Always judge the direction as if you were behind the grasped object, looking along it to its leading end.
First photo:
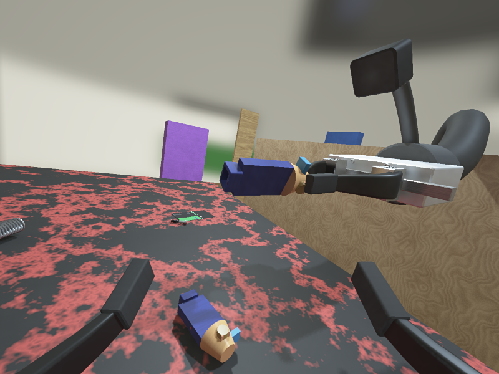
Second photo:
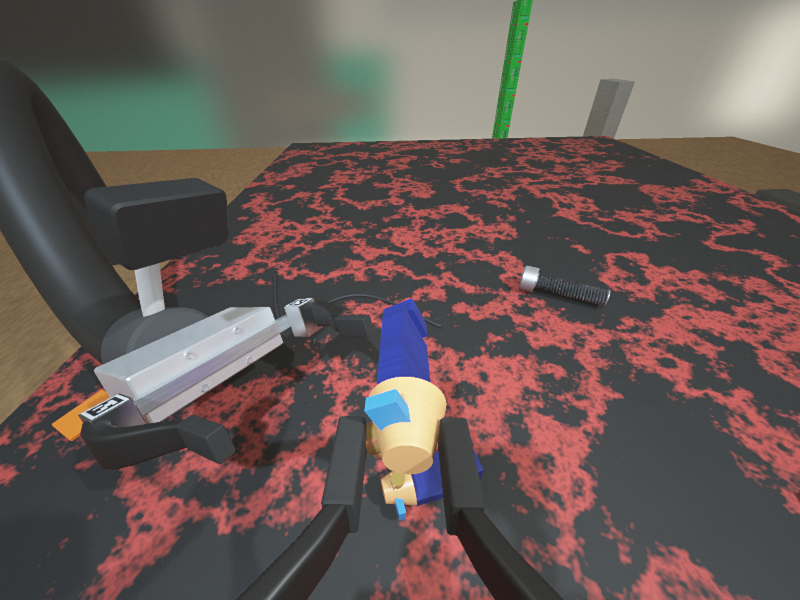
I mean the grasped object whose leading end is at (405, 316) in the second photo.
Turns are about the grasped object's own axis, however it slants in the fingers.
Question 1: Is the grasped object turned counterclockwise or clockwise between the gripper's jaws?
Counterclockwise
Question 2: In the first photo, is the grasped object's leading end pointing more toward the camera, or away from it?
Toward
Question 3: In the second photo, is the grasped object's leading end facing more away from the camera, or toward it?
Away
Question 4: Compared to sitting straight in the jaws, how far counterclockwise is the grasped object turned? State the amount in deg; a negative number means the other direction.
+25.6
